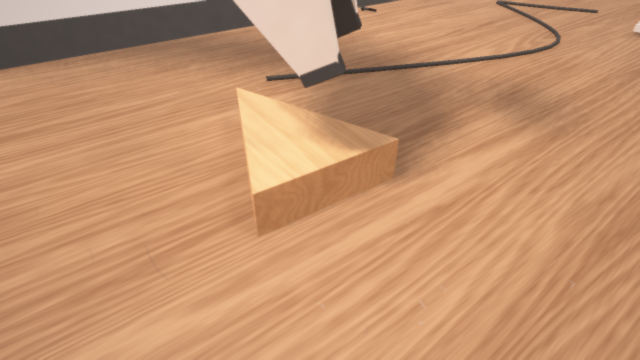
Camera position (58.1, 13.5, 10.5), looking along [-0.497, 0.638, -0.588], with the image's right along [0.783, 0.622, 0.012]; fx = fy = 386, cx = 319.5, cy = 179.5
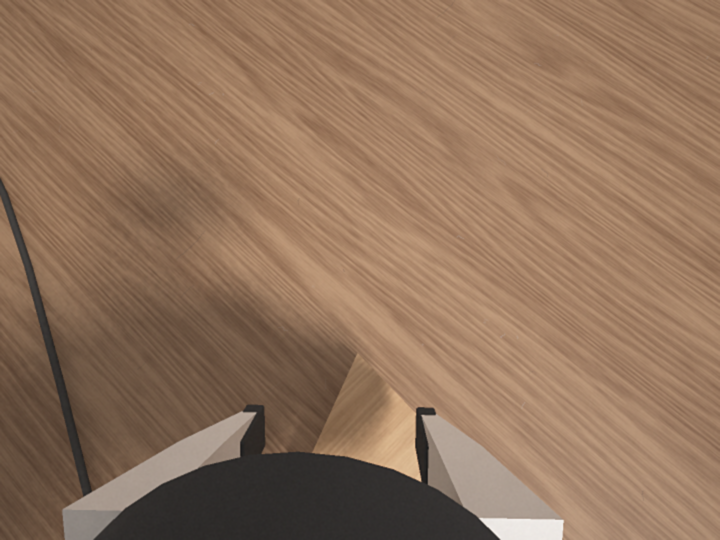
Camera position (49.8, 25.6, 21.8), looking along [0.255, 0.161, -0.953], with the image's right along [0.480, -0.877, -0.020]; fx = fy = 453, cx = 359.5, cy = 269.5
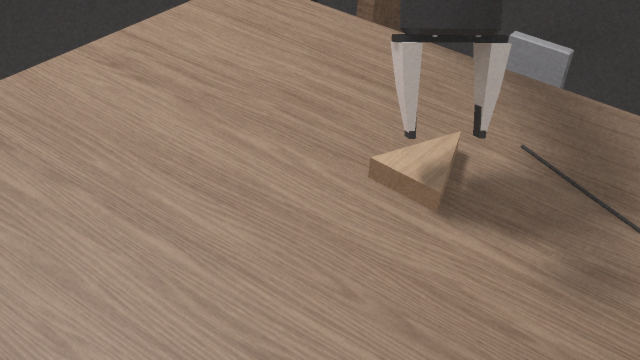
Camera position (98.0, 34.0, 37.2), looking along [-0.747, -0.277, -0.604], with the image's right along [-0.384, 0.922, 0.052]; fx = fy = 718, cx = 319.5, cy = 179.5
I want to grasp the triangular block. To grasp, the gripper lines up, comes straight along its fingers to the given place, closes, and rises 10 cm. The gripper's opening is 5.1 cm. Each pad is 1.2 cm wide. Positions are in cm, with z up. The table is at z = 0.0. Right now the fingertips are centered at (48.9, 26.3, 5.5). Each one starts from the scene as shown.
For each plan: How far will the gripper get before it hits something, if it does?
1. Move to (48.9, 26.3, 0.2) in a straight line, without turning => About 3.3 cm
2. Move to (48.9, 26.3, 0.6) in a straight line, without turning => About 3.3 cm
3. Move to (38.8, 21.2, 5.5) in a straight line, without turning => All the way
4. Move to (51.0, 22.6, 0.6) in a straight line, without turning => About 4.1 cm
